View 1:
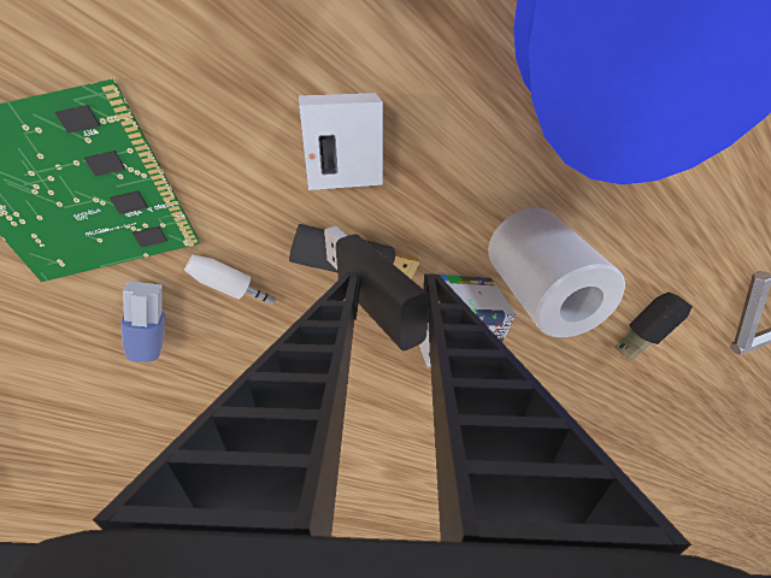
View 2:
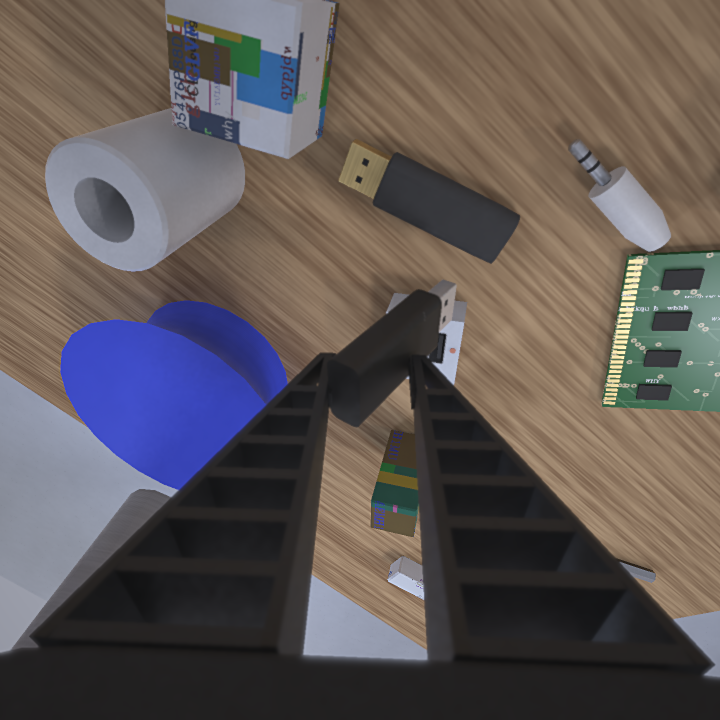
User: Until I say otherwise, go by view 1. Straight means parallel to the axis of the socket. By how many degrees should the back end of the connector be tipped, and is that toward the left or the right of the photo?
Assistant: 21°, toward the left.
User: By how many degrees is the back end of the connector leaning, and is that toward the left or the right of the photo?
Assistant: 21°, toward the right.
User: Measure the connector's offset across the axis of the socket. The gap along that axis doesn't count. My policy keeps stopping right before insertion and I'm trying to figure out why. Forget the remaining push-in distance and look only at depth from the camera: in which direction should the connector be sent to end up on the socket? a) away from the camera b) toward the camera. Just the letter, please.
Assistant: b
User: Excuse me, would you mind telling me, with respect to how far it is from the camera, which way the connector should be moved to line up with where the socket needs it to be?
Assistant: Nearer the camera
